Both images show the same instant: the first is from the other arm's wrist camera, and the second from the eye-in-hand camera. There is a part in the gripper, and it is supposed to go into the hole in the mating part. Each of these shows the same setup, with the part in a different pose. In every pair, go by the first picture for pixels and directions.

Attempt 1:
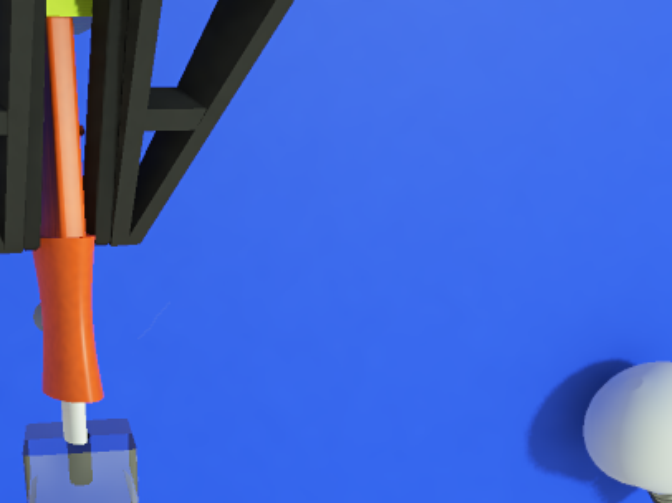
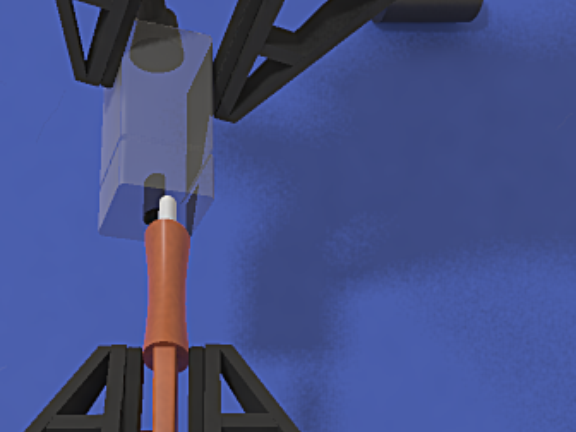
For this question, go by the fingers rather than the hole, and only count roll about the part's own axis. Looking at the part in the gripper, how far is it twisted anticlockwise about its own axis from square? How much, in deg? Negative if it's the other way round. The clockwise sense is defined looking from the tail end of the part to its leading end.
0
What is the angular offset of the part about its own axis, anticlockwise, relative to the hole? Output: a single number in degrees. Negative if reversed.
18
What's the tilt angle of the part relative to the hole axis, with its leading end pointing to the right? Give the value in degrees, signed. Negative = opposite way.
0
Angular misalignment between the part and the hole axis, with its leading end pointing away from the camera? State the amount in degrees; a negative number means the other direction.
0
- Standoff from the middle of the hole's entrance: 1.0 mm

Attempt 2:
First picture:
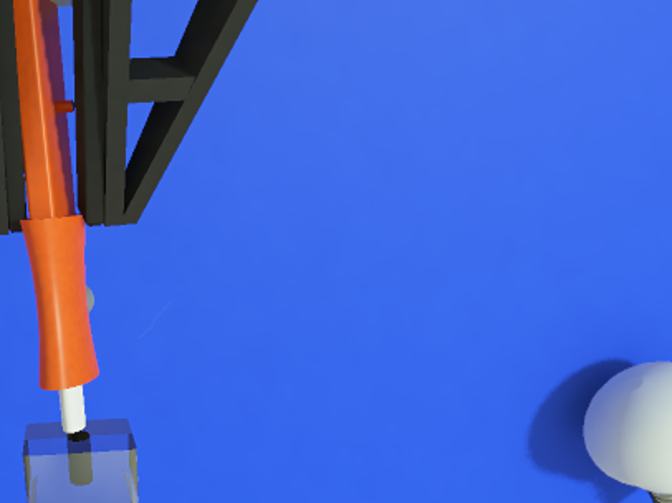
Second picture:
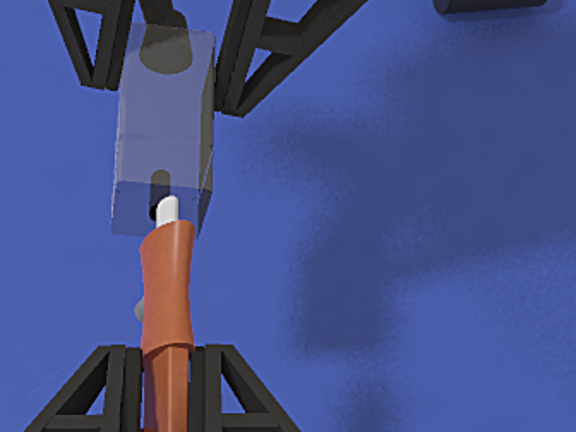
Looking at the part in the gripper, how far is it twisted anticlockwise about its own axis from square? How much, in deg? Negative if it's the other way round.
-25
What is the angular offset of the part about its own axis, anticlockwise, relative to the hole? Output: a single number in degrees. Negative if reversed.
-16
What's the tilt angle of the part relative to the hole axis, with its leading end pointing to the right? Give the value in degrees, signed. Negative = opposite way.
2
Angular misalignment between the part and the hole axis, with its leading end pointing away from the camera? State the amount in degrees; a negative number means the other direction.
-1
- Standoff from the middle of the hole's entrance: 2.7 mm

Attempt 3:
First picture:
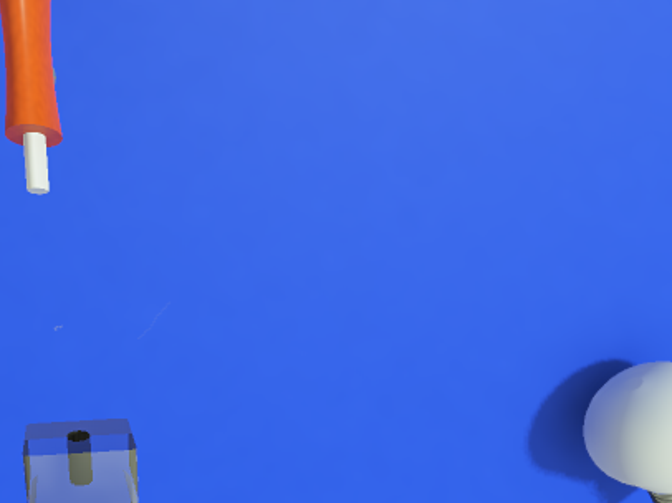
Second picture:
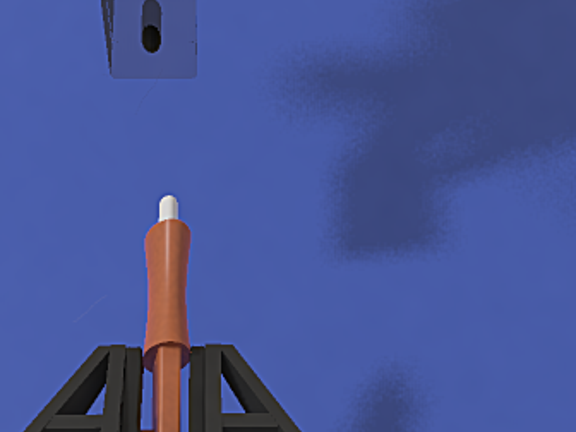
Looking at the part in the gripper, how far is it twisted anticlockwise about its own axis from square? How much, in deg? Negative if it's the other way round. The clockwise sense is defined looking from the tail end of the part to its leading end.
-9
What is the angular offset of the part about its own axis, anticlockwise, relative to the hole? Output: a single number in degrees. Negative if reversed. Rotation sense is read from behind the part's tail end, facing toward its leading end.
-9
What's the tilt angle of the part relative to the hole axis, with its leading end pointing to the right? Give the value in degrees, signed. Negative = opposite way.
0
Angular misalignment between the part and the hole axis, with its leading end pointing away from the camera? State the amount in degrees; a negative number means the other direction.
-8
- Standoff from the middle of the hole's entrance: 24.3 mm
